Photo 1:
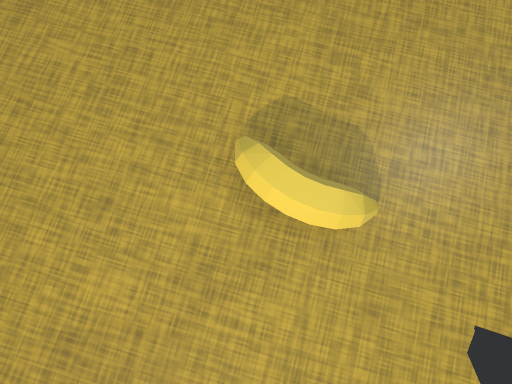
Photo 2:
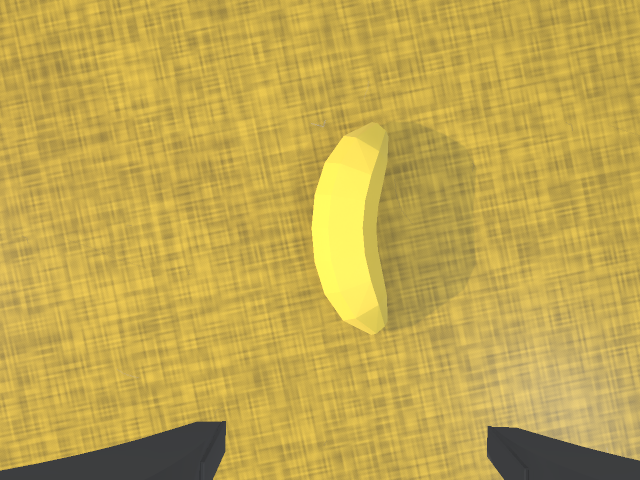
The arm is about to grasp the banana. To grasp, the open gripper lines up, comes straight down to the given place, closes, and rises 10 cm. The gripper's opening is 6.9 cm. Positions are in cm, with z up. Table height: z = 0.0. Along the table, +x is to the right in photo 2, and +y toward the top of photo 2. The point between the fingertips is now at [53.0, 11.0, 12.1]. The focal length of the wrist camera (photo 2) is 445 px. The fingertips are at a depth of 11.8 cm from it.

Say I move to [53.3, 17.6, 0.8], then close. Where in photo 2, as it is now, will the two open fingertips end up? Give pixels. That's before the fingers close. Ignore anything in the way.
[277, 211] and [410, 213]

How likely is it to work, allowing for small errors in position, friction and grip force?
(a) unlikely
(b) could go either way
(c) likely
c

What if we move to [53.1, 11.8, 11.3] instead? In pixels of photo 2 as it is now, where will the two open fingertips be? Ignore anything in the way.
[235, 395] and [479, 400]

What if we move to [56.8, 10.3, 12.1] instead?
[367, 460] and [628, 466]

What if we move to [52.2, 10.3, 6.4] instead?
[236, 387] and [411, 390]

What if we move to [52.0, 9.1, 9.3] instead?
[214, 455] and [425, 459]

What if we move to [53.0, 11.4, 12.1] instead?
[225, 421] and [486, 426]
